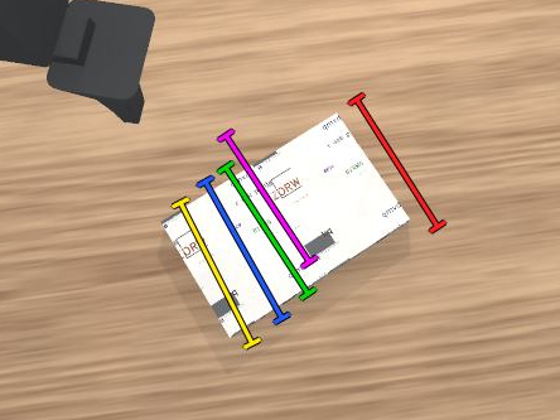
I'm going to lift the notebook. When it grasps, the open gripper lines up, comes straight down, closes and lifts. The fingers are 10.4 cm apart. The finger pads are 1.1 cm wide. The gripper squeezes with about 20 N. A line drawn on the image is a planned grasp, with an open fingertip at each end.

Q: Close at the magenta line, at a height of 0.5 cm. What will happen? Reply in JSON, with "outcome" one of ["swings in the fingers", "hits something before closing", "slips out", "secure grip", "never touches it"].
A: {"outcome": "hits something before closing"}
